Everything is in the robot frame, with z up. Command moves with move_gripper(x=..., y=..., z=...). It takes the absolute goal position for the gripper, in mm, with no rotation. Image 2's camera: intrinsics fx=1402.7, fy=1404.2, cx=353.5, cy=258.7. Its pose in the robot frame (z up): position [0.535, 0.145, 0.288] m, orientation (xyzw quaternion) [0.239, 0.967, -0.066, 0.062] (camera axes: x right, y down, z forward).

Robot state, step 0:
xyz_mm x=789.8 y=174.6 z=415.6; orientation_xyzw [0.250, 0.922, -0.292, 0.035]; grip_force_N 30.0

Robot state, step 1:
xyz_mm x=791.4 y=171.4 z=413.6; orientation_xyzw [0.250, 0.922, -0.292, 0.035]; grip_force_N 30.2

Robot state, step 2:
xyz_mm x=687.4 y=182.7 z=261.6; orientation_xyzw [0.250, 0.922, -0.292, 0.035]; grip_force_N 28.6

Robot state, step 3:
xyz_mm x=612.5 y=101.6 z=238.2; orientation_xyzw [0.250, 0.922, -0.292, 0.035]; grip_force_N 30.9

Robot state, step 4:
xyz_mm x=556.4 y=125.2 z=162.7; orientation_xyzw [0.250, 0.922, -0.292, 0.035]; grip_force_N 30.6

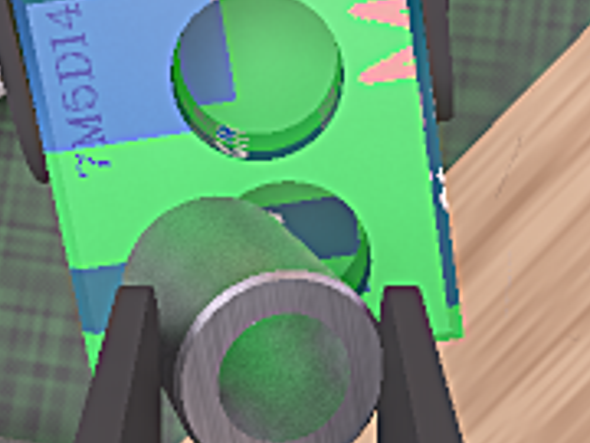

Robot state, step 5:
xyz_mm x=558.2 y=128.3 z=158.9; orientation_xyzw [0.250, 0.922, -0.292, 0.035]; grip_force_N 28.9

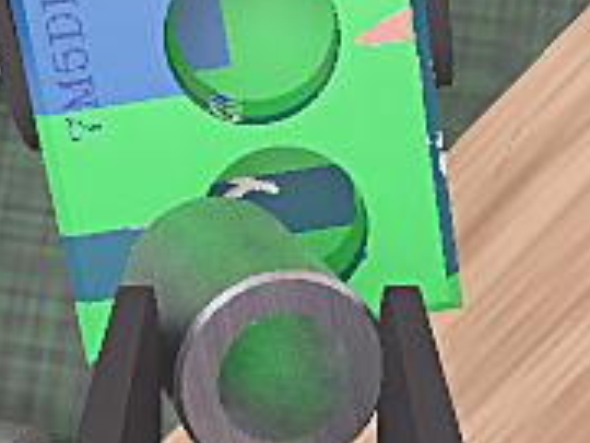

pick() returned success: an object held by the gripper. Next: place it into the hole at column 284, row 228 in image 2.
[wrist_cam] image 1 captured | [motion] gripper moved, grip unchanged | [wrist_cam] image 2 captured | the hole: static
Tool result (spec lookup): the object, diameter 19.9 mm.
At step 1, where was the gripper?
x=791.4 y=171.4 z=413.6
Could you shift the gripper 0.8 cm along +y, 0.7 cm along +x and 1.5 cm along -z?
move_gripper(x=565.2, y=136.3, z=143.9)
